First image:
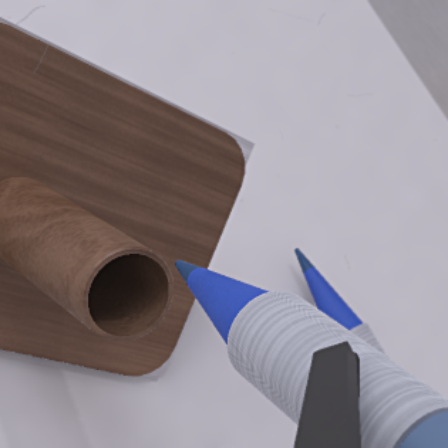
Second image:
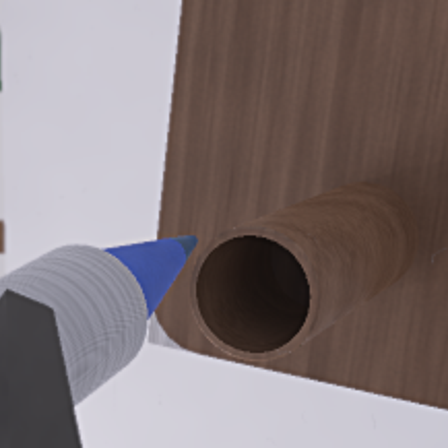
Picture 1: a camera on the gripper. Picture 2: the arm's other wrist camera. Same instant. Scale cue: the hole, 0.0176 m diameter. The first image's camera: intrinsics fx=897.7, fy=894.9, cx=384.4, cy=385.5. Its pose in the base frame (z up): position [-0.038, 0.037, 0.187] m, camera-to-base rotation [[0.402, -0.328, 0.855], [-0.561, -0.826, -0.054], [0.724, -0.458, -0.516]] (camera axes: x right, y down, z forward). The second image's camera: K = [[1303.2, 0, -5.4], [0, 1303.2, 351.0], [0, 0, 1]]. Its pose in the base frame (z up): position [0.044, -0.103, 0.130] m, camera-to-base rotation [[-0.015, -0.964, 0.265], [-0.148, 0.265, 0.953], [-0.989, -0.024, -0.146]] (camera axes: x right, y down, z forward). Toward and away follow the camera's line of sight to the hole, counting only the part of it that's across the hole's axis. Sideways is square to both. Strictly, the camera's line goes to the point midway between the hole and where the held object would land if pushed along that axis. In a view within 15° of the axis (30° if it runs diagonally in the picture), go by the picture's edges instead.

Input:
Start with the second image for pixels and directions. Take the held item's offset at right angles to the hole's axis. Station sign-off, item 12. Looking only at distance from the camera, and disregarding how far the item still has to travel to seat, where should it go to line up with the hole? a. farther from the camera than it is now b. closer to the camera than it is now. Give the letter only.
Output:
b
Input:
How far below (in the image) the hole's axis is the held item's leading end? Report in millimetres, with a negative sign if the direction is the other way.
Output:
-11
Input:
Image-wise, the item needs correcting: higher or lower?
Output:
Lower
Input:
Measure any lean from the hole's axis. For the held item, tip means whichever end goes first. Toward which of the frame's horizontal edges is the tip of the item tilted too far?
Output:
Toward the top edge
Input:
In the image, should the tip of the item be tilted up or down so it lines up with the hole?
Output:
down
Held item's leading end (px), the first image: (178, 263)
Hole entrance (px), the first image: (129, 295)
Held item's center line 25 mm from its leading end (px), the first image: (235, 308)
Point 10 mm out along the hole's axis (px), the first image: (153, 312)
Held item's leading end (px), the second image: (192, 240)
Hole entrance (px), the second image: (251, 294)
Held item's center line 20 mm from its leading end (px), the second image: (140, 274)
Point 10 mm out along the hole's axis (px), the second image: (226, 307)
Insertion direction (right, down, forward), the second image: [0.52, -0.22, 0.83]
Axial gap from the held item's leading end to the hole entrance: 2 mm
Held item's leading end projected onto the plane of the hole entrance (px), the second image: (196, 238)
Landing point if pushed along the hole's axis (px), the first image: (174, 261)
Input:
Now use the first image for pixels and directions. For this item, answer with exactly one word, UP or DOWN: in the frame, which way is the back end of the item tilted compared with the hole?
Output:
DOWN
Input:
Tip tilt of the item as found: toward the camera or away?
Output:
As found, the tip is tilted 3° away from the camera.
